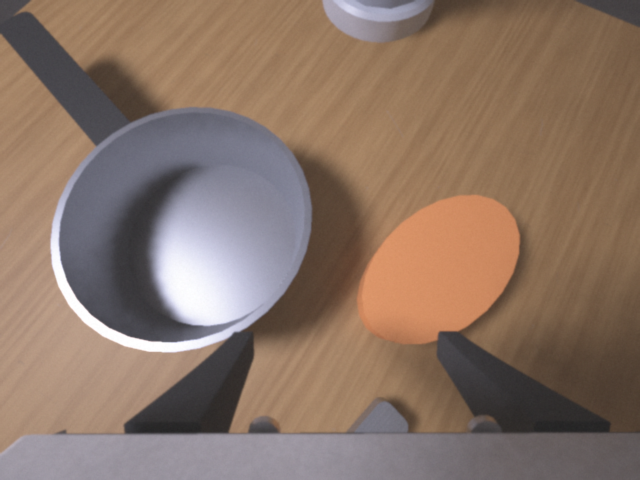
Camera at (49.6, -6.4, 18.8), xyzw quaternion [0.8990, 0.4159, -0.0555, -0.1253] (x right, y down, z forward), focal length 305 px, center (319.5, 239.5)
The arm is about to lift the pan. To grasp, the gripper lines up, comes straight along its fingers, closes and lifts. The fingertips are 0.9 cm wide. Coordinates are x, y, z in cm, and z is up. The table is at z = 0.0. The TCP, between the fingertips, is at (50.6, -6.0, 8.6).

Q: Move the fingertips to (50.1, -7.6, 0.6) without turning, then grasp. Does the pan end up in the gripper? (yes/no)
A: no

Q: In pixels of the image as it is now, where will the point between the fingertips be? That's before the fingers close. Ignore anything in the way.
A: (306, 347)

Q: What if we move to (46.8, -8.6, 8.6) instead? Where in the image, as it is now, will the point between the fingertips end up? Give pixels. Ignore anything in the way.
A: (210, 304)

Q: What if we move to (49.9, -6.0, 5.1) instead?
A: (328, 327)
